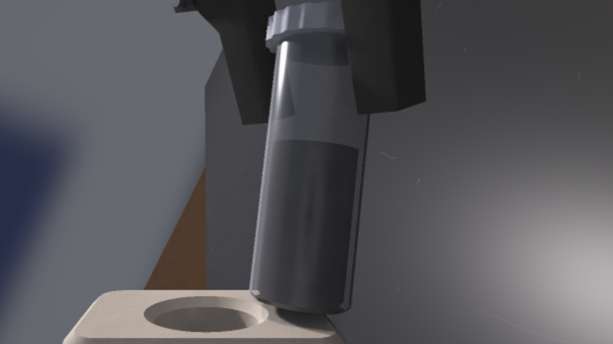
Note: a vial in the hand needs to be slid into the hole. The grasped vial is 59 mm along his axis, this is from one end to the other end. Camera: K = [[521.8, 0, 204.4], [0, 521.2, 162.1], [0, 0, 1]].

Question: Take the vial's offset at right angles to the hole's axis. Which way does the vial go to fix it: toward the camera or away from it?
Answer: Toward the camera, 2.6 mm.
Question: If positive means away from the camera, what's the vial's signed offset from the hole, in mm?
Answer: +2.6 mm
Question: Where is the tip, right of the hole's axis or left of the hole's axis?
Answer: Right
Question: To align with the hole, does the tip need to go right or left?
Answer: Left
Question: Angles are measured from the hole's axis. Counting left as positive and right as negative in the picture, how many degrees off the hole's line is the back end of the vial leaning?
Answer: -7°
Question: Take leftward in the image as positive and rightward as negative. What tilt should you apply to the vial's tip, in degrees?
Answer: -7°
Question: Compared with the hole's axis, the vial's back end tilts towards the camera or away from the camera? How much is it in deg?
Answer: Away, 5°
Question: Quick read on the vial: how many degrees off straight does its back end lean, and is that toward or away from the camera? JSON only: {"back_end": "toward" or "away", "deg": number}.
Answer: {"back_end": "away", "deg": 5}
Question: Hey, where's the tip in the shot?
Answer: (298, 303)
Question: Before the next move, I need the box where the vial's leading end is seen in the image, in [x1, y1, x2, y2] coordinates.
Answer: [253, 293, 345, 314]
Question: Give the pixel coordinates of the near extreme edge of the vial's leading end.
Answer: (303, 312)
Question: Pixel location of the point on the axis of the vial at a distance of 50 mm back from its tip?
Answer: (323, 67)
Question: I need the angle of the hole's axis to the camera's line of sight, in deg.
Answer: 74°
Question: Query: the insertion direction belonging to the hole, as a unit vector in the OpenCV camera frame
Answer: [0.00, 1.00, 0.00]
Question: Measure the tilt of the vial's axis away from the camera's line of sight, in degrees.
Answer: 81°
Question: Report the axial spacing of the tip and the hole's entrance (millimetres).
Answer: 1.5 mm
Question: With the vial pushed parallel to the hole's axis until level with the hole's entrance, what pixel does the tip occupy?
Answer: (298, 310)
